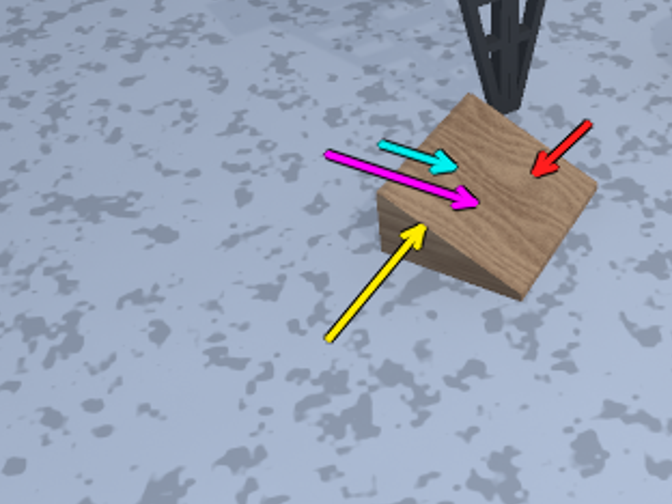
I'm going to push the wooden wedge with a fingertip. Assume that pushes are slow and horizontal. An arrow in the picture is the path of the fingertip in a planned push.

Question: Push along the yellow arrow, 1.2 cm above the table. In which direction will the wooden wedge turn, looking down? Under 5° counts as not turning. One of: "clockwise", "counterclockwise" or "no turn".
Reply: no turn
